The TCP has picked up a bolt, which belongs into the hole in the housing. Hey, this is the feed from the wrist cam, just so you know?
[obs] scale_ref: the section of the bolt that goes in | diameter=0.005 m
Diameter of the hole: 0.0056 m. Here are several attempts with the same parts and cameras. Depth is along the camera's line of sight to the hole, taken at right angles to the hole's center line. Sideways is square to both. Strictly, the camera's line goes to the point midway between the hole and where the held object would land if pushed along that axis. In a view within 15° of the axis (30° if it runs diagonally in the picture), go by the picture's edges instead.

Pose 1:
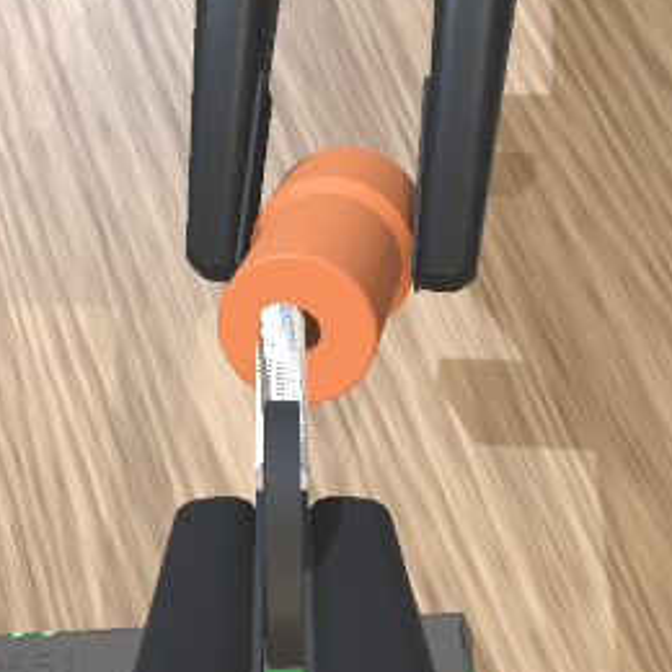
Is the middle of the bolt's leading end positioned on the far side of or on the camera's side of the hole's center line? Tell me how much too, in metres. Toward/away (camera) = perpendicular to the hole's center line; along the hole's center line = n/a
Camera's side, 0.0018 m

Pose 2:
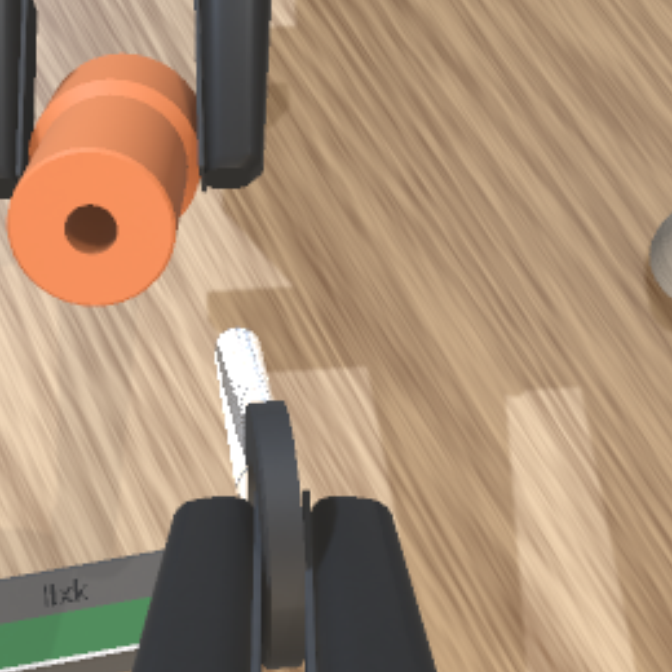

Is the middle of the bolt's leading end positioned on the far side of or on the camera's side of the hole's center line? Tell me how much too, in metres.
Far side, 0.0099 m
